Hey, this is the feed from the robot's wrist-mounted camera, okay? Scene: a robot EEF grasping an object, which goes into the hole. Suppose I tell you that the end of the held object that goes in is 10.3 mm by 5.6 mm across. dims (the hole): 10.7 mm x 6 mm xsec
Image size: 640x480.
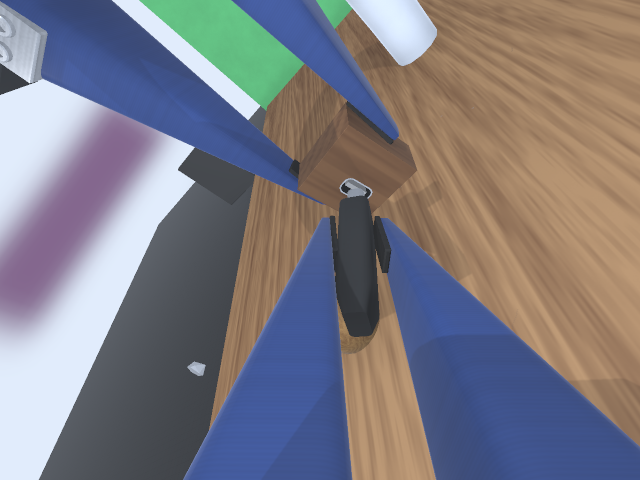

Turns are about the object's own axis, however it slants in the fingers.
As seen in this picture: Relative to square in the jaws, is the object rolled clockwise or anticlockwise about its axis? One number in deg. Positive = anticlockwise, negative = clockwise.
16
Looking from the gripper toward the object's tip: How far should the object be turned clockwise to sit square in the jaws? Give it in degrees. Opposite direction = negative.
16
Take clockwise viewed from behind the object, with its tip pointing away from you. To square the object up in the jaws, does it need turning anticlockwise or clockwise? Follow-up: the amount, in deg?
Clockwise, 16°
